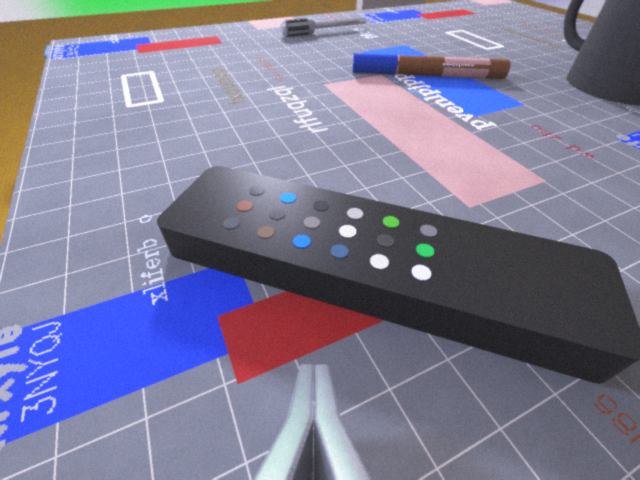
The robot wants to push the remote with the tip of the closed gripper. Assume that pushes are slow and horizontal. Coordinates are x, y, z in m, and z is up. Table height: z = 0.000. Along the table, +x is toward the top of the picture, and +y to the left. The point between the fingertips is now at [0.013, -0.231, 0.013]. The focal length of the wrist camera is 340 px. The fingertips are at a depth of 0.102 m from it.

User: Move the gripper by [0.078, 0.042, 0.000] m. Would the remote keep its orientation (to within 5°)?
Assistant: No
